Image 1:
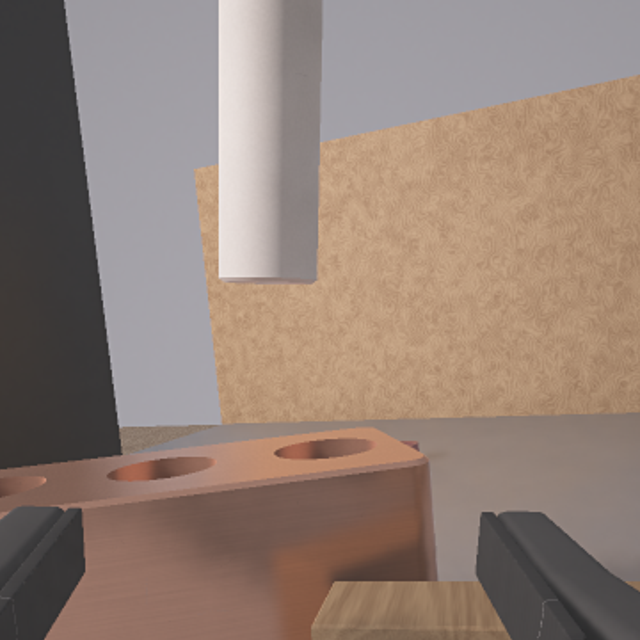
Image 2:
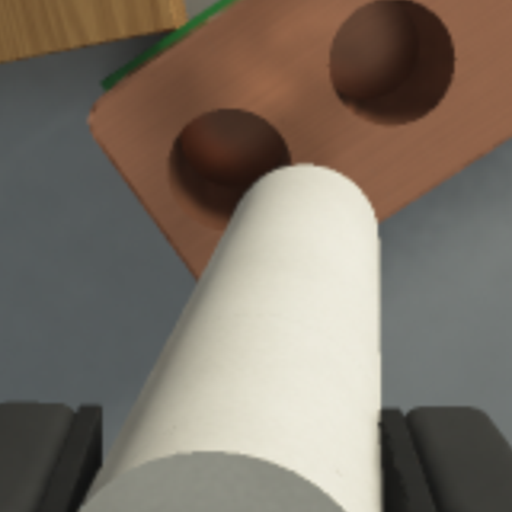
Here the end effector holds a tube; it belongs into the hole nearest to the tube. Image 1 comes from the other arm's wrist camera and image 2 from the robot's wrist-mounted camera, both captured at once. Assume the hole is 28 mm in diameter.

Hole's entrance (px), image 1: [325, 448]
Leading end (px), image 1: [268, 283]
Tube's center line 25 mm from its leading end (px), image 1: [269, 188]
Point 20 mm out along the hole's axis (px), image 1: [318, 374]
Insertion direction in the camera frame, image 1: [0.09, 0.99, 0.12]
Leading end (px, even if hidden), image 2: [305, 235]
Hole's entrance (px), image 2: [229, 170]
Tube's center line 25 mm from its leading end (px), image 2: [295, 275]
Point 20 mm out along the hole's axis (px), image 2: [228, 188]
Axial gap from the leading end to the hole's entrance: 45.6 mm
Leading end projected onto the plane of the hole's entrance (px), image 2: [294, 187]
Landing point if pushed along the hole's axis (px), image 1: [284, 445]
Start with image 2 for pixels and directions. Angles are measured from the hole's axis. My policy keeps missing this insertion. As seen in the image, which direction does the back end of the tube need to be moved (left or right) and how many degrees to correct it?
Right, 7 degrees
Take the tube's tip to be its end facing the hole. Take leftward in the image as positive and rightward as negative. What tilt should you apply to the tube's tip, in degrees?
7°
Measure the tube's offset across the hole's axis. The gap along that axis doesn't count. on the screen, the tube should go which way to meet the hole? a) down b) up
b
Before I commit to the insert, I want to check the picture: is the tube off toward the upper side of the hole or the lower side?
It's off toward the lower side in the picture.
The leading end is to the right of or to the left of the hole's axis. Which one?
Right
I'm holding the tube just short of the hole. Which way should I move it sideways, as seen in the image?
Left.
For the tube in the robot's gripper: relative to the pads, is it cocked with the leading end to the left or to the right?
Right
